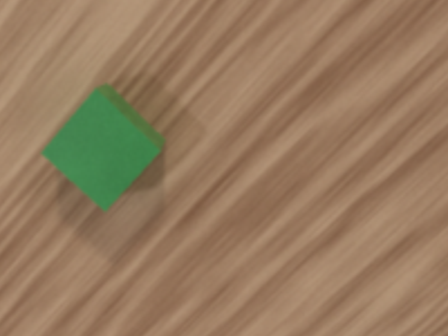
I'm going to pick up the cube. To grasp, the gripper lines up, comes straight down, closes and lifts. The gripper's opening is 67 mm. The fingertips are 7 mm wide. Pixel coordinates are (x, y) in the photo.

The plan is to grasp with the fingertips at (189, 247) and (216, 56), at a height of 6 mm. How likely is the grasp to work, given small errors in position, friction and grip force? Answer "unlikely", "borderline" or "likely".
unlikely
